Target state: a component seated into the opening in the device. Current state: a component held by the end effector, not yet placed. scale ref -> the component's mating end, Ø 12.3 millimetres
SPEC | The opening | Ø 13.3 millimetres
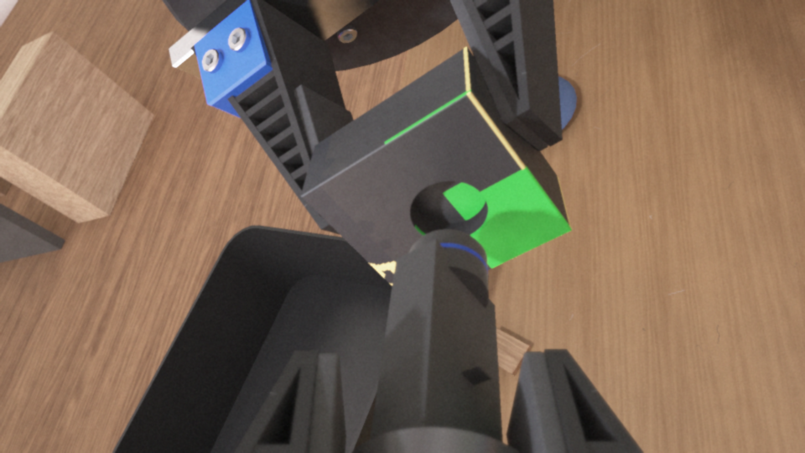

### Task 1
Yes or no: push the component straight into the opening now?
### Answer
Yes. It's lined up and straight, so guide it straight in.

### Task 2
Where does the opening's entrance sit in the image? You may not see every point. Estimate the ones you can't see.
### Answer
(449, 213)

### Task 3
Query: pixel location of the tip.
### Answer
(447, 258)

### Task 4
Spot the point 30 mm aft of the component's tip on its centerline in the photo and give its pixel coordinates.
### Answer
(441, 427)

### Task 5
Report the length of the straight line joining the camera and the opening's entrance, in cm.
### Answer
10.7 cm

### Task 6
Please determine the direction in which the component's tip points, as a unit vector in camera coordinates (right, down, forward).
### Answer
[0.08, -0.64, 0.77]

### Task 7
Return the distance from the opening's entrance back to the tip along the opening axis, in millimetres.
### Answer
10.9 mm

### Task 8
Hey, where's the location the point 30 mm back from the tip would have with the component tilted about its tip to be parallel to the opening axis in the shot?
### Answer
(450, 428)

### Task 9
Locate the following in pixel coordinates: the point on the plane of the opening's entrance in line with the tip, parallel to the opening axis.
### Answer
(447, 214)
